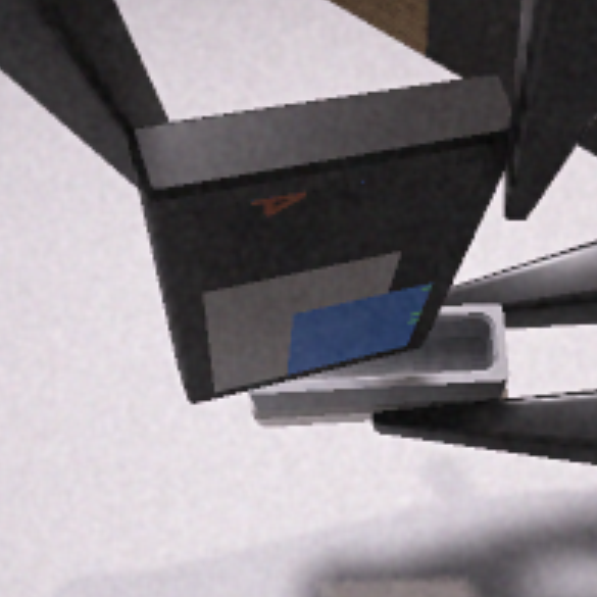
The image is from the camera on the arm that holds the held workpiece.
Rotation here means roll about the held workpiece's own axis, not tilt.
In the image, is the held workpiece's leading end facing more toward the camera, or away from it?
Away

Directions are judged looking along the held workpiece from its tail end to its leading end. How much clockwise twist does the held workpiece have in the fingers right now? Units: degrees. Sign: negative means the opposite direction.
-21

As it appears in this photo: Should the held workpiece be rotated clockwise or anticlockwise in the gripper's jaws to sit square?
Clockwise
